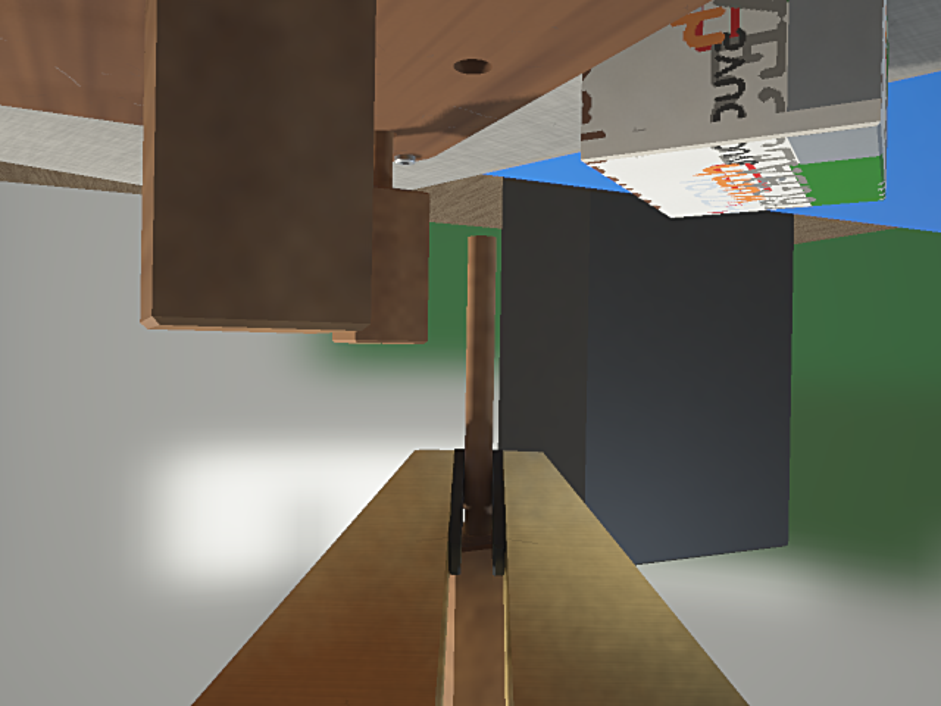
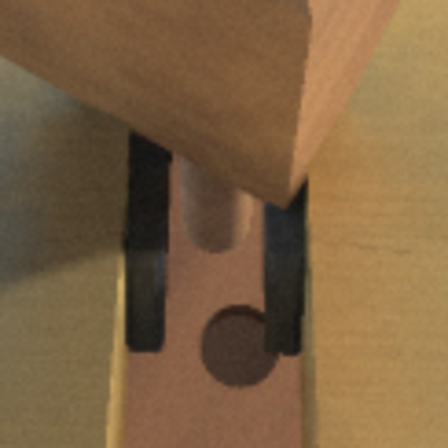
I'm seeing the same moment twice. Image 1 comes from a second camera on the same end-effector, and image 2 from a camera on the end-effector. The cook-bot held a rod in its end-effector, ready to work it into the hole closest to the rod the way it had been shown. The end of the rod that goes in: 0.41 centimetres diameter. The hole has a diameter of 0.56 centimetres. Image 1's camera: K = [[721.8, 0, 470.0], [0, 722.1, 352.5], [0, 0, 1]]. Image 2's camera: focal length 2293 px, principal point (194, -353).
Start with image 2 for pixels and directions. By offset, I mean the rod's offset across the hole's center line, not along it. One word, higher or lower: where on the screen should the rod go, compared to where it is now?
lower
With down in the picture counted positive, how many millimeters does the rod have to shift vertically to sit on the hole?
3.5 mm
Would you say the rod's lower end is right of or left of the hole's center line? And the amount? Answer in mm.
Left, 1.7 mm
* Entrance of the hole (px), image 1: (472, 66)
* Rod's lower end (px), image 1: (482, 237)
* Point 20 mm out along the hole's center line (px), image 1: (470, 208)
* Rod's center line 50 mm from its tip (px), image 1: (476, 579)
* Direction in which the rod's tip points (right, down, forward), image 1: [0.02, -1.00, 0.00]
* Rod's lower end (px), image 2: (216, 218)
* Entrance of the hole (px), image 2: (239, 346)
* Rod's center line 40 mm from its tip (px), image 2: (219, 19)
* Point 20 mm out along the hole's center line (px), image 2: (243, 289)
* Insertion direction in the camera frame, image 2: [0.00, 0.44, 0.90]
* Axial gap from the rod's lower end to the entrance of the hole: 23.6 mm
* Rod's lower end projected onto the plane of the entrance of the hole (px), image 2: (214, 293)
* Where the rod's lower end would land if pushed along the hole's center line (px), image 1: (485, 76)
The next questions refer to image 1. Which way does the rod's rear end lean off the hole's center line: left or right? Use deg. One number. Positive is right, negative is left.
0
